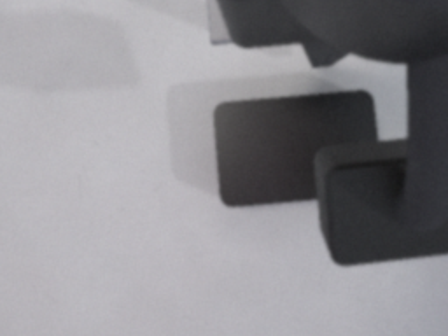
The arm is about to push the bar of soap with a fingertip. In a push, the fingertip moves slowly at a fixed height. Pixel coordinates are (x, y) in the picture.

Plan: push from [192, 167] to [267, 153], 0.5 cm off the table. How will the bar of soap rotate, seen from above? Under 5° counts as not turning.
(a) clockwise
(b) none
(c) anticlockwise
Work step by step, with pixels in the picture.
In the picture, it goes mostly right.
The center of mass is at [296, 148].
The push's line passes through the center of mass.
Pushing right, through the center of mass, slides it with almost no turn.
Answer: b
